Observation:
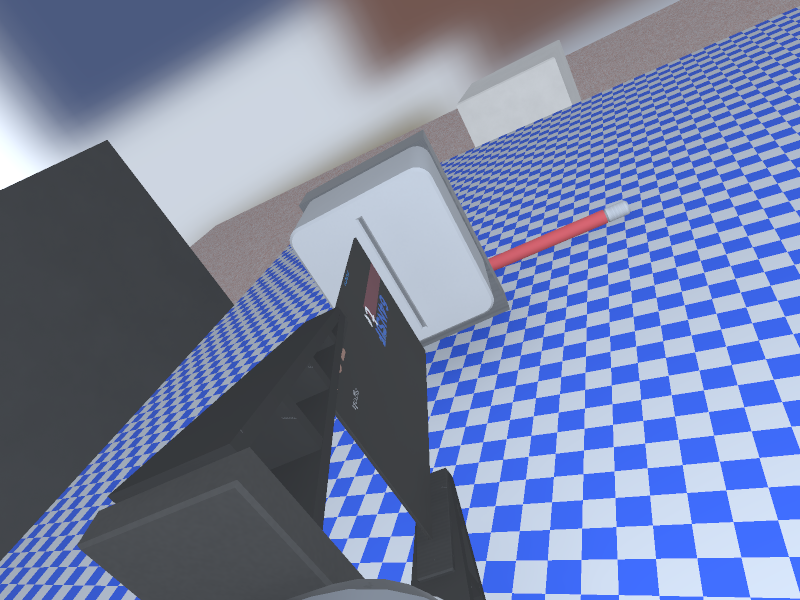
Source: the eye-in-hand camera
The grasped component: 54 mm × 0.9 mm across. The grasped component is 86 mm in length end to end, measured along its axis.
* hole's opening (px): (393, 276)
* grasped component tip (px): (391, 297)
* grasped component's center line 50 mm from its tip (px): (385, 377)
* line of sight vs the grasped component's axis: 28°
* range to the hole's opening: 21.6 cm
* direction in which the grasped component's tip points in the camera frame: [0.02, -0.47, 0.88]
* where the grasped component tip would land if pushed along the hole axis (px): (393, 276)
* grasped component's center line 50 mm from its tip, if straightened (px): (384, 377)
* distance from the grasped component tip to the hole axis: 0.0 mm
